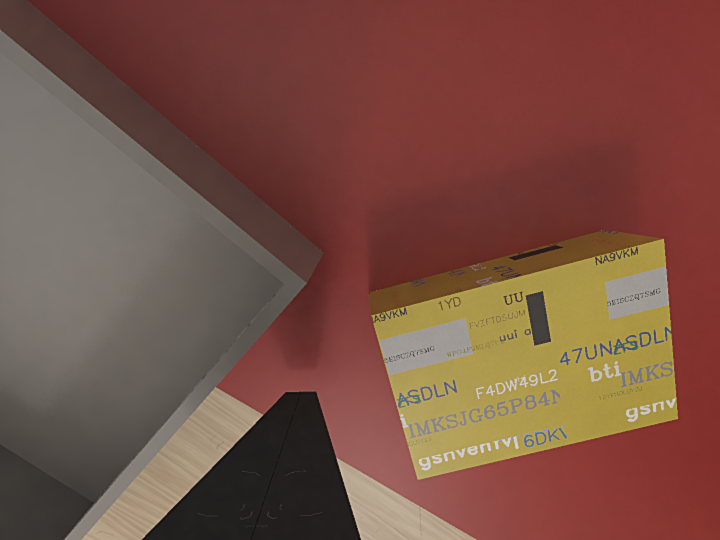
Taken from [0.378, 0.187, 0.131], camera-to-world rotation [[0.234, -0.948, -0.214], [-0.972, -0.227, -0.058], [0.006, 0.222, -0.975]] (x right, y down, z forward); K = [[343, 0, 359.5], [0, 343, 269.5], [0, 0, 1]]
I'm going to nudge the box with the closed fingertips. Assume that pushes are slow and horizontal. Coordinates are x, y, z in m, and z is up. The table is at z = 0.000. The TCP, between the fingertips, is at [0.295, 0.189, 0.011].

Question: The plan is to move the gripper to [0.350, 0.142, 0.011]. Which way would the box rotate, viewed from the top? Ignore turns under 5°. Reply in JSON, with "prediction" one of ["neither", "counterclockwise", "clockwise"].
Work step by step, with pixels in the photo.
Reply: The push goes from [302, 401] to [458, 297].
In the photo, it goes mostly right.
The center of mass is at [513, 351].
The push's line passes above the center of mass.
Pushing right, above the center of mass, turns it clockwise.
Answer: {"prediction": "clockwise"}

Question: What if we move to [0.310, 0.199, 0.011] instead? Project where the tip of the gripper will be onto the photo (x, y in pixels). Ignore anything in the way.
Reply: [286, 362]

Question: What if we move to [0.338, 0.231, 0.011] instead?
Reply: [213, 273]
